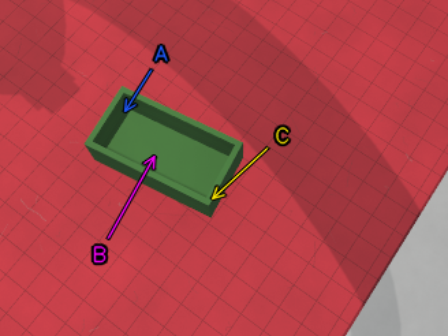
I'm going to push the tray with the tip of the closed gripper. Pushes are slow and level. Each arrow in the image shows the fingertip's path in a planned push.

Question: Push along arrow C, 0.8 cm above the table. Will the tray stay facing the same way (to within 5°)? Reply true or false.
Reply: false
